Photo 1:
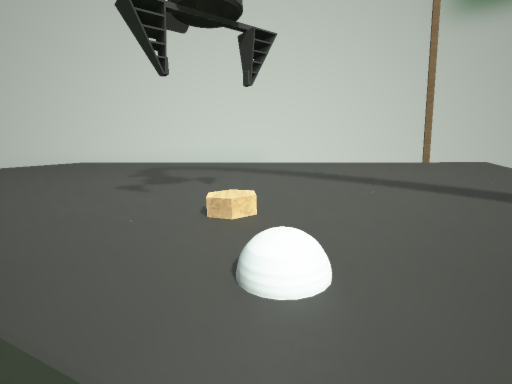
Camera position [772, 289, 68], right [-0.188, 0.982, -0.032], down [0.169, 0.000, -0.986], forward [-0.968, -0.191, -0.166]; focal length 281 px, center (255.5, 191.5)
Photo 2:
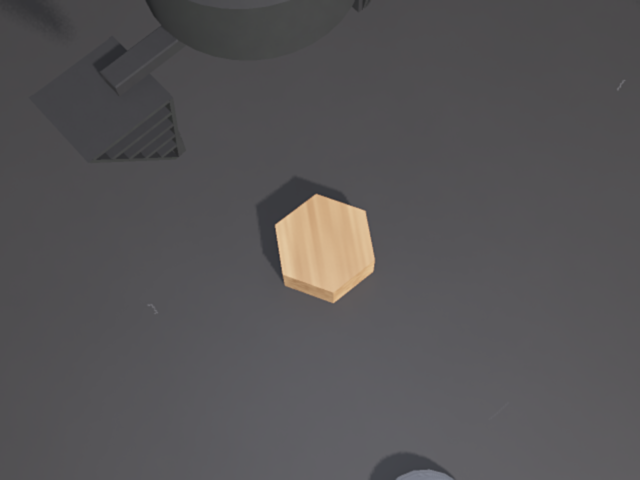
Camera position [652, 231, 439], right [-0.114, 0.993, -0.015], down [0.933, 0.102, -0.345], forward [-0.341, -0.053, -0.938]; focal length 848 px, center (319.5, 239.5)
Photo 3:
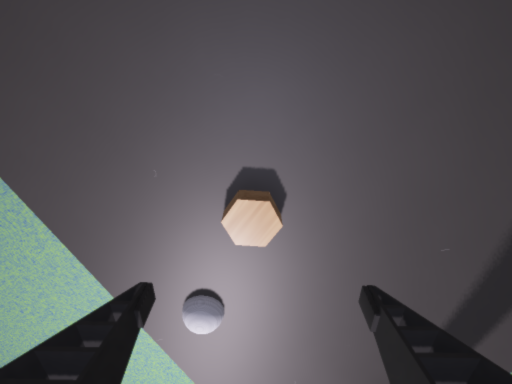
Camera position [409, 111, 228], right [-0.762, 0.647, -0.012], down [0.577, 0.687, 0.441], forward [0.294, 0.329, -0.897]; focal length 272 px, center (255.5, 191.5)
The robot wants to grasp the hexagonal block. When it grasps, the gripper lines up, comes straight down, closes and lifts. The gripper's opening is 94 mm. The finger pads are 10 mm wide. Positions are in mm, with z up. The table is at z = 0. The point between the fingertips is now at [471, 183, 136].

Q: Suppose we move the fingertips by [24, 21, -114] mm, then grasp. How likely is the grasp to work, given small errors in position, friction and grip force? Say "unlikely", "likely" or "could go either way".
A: unlikely

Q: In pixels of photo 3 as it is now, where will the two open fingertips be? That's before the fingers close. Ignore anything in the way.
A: [199, 217] and [305, 219]

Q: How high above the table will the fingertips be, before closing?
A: 22 mm

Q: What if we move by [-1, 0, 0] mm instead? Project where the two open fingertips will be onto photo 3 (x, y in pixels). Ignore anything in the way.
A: [155, 289] and [361, 292]

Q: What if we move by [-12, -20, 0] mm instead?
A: [137, 250] and [360, 253]

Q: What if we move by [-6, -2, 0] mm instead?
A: [159, 280] and [369, 283]

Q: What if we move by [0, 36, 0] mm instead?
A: [209, 330] and [397, 333]
